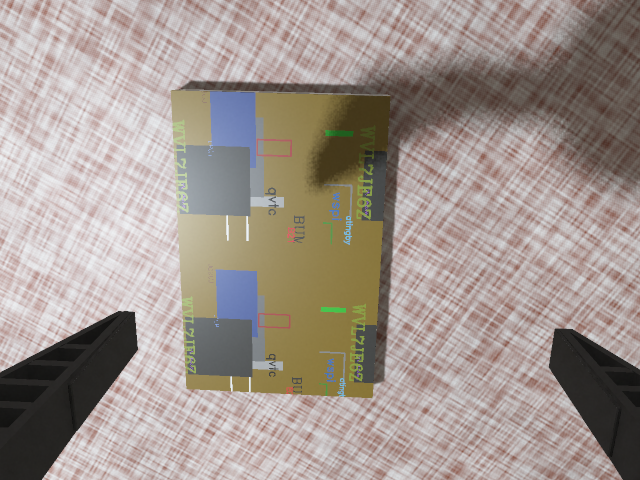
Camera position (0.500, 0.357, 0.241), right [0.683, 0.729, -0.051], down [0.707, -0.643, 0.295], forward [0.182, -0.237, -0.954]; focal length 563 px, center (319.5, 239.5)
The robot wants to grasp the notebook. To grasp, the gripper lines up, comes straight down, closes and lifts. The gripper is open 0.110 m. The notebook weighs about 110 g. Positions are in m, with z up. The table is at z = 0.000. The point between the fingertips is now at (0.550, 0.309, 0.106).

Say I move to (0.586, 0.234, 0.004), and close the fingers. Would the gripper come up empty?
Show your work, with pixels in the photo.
Open fingertips: (167, 379) and (395, 389)
Their height above the table: 0.004 m
Way in: clear.
The fingers overlap it by 0.008 m from their tips.
Width at the pads: 0.087 m
Once gripped, the pads press on it head-on.
Weight: about 110 g
Center of mass: (280, 251), 0.067 m horizontally from the middle of where it's gripped
The pads can hold that.
Answer: No

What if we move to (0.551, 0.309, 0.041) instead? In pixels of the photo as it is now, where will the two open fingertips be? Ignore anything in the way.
(200, 256) and (493, 266)

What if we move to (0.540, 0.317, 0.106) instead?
(129, 284) and (554, 300)

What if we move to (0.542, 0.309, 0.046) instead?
(178, 242) and (480, 253)

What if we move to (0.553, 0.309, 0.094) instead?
(161, 319) and (545, 335)
